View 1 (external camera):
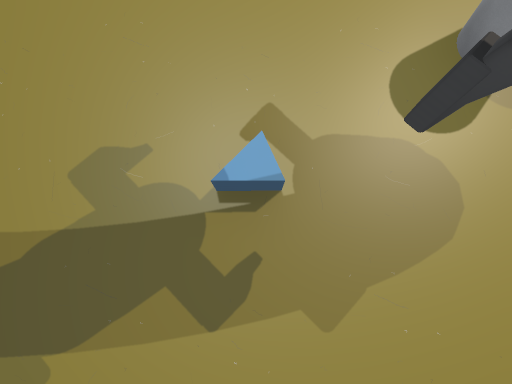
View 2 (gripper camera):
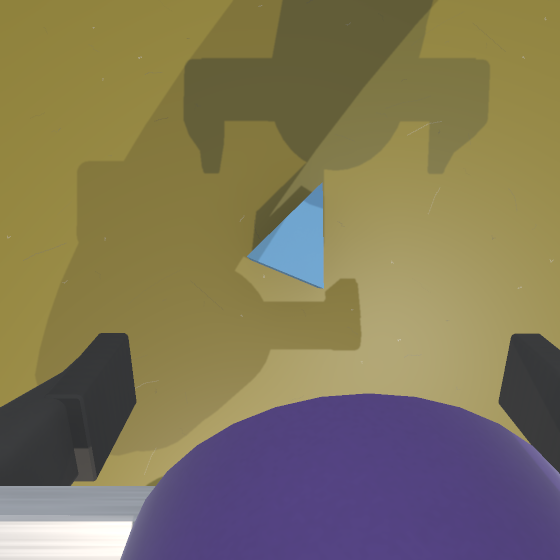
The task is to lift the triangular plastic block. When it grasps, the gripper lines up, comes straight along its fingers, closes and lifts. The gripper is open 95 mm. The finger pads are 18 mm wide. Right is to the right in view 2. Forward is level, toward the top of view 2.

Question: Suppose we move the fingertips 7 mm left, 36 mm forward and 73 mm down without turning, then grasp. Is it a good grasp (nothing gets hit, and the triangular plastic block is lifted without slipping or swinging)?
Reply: No

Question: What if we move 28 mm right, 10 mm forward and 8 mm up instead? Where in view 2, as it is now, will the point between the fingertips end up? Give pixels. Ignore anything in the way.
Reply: [439, 333]

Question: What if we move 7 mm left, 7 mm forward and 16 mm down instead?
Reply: [290, 336]

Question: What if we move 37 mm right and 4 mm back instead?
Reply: [462, 384]

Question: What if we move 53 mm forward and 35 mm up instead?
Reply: [335, 107]
